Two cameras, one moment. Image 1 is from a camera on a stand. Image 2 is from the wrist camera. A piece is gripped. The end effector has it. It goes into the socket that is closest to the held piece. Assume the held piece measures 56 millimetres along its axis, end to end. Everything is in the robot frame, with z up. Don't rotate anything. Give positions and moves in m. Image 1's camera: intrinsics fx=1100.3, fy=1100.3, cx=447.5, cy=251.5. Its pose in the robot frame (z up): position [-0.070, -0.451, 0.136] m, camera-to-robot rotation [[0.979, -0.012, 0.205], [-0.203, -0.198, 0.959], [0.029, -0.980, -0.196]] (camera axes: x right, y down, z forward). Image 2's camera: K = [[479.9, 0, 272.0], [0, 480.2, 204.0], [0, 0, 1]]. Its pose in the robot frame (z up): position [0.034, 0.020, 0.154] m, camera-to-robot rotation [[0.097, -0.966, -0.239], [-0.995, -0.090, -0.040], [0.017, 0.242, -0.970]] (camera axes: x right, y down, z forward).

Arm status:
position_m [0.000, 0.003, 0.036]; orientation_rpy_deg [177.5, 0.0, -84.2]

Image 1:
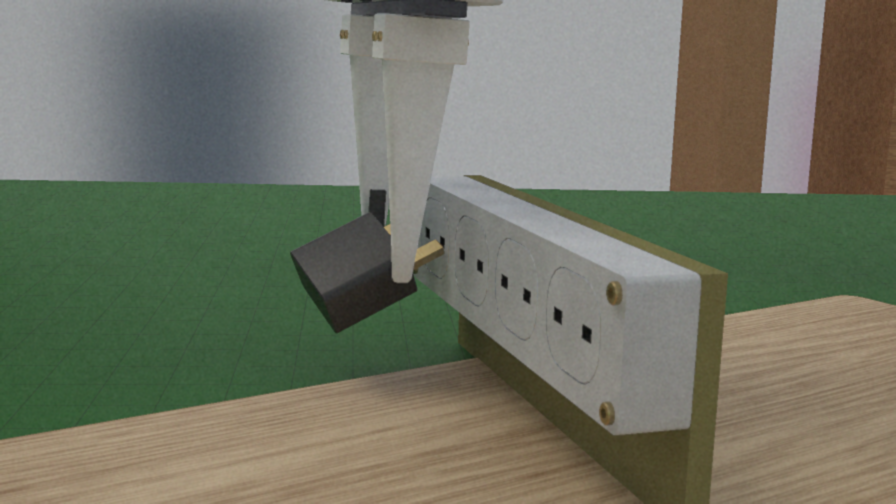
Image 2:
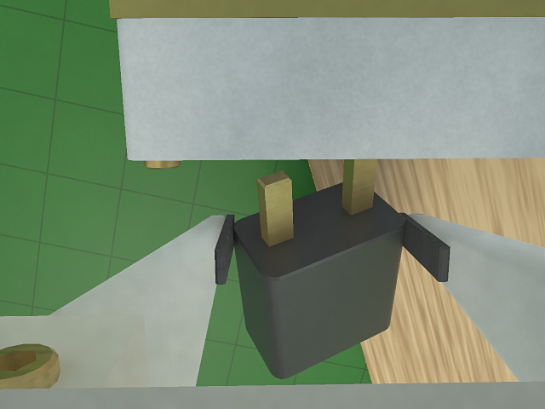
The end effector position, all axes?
[0.000, 0.003, 0.036]
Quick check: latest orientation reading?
[177.5, 0.0, -84.2]
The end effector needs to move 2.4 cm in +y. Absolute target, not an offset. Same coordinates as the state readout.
[0.000, 0.027, 0.036]
